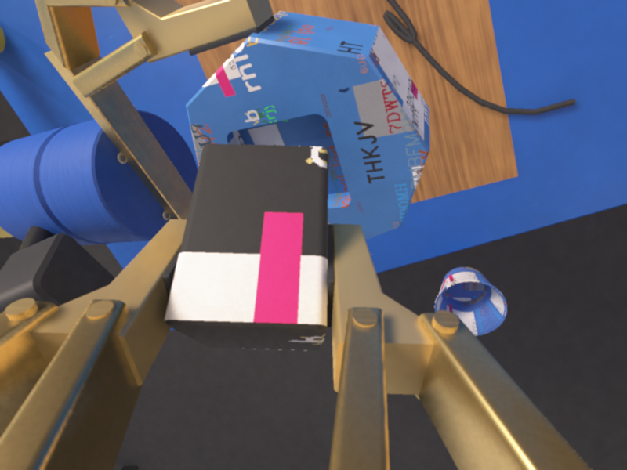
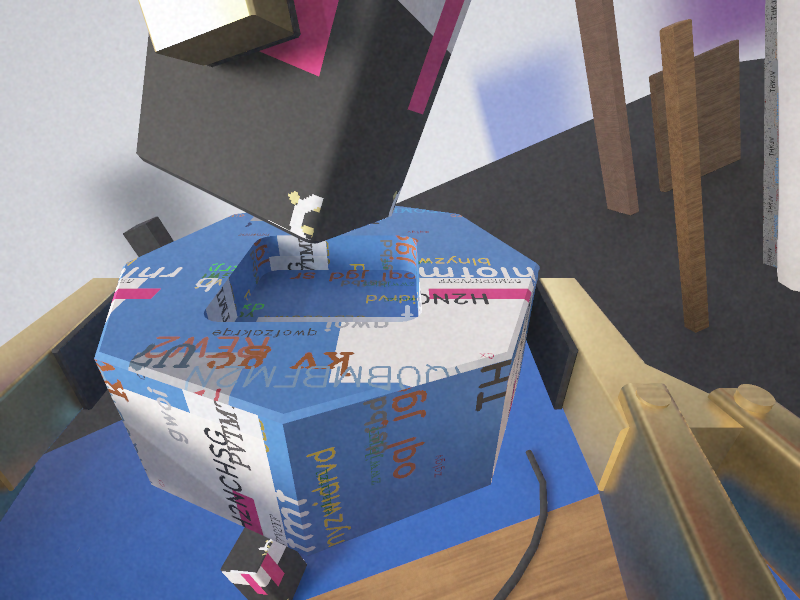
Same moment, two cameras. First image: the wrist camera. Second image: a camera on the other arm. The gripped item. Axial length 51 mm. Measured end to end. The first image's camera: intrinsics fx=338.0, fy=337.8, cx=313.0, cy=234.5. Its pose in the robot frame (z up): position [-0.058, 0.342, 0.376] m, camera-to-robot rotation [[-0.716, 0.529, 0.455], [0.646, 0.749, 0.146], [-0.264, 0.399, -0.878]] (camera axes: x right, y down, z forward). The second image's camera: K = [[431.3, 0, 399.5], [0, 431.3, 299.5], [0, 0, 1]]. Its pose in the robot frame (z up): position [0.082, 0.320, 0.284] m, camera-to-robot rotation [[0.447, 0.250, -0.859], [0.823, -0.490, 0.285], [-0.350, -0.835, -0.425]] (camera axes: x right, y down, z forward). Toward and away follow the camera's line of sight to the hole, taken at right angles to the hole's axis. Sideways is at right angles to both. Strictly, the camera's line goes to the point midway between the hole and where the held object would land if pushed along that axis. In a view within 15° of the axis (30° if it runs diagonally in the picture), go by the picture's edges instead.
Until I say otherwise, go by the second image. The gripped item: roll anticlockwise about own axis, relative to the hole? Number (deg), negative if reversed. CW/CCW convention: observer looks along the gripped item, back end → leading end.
-20.8
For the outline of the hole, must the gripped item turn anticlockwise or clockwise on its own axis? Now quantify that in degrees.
20.8 deg anticlockwise
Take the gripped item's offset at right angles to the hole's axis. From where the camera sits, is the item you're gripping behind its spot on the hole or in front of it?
Behind
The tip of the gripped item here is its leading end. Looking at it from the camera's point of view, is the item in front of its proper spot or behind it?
behind
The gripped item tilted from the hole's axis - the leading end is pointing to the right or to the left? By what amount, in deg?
21.1 deg left
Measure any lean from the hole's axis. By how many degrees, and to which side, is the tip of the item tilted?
21.1° to the left
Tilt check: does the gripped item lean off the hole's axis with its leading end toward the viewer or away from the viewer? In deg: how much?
0.0 deg
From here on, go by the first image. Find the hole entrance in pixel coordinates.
(290, 171)
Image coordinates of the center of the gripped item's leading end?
(271, 180)
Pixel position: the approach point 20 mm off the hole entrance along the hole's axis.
(274, 204)
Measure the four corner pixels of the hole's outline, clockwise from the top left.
(222, 133), (324, 111), (352, 206), (265, 214)
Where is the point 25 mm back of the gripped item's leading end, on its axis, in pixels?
(264, 249)
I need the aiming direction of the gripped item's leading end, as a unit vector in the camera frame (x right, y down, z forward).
[0.03, -0.90, 0.44]
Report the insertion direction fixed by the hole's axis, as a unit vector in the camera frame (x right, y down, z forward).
[0.23, -0.70, 0.68]
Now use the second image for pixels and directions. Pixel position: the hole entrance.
(326, 270)
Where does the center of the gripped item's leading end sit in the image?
(281, 191)
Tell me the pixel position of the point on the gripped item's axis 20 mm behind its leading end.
(308, 85)
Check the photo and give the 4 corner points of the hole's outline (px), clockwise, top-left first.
(259, 235), (415, 235), (423, 322), (195, 322)
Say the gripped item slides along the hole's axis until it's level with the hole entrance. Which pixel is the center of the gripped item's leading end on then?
(292, 268)
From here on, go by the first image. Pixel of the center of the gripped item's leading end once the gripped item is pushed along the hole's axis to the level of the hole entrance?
(286, 153)
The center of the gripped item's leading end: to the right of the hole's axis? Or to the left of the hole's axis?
Left
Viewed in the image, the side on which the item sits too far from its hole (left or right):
Left
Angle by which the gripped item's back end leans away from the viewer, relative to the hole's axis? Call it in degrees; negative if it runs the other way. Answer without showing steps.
+12.0
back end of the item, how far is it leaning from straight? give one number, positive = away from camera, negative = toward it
+12.0°
